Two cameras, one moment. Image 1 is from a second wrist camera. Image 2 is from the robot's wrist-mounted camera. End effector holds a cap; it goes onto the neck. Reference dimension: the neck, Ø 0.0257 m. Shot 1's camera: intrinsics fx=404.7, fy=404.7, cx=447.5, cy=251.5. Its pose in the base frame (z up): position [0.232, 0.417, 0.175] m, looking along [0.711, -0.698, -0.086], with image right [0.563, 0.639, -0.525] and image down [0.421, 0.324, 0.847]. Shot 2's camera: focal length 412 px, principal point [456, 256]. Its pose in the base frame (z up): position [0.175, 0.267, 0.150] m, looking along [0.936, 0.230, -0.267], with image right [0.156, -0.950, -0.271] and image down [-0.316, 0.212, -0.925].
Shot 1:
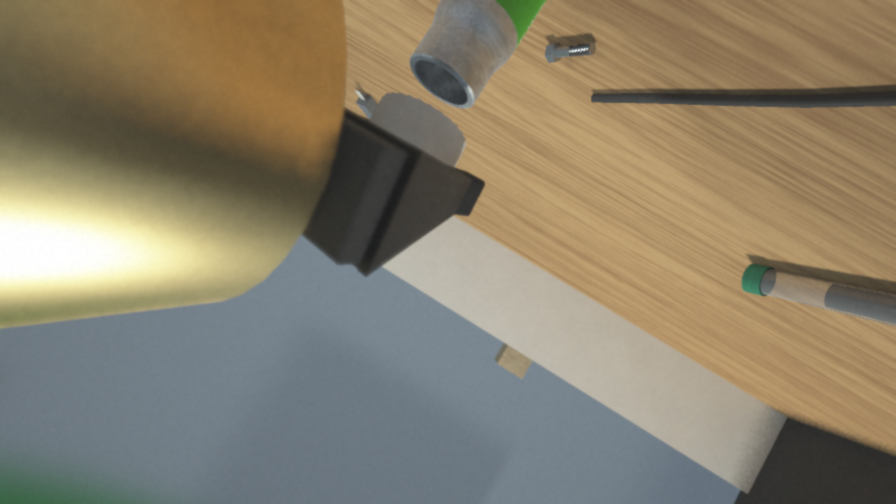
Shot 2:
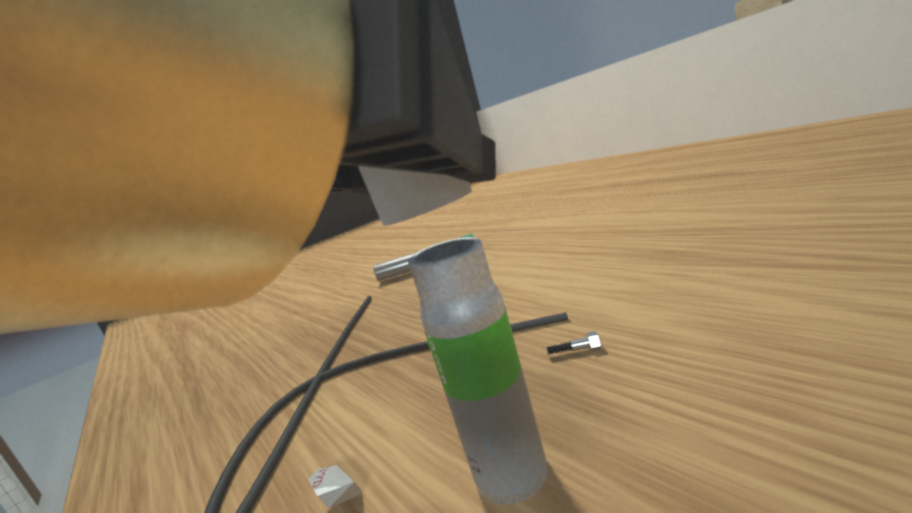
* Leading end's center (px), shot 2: [427, 207]
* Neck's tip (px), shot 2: [444, 250]
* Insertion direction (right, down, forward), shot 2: [0.27, 0.92, 0.27]
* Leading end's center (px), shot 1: [423, 123]
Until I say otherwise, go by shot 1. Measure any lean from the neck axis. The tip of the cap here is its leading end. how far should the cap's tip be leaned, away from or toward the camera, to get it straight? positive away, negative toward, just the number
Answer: -3°
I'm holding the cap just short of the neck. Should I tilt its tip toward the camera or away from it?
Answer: Toward the camera.
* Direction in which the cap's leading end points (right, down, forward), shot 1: [0.45, -0.89, 0.13]
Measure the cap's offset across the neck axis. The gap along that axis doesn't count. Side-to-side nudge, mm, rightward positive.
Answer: -2.4 mm
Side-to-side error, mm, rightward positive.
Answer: 2.4 mm
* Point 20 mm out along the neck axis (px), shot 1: [409, 132]
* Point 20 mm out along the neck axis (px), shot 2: [426, 192]
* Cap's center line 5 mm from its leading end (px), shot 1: [417, 136]
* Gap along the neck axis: 14.9 mm
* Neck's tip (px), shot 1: [441, 83]
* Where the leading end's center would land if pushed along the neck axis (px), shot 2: [440, 249]
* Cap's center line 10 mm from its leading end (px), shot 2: [416, 179]
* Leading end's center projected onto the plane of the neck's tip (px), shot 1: [447, 87]
